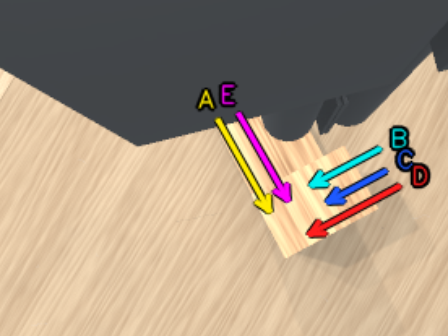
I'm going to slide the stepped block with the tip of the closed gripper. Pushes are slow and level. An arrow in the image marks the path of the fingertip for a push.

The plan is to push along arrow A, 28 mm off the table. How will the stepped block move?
It slides, and turns counterclockwise by about 15° (seen from above).
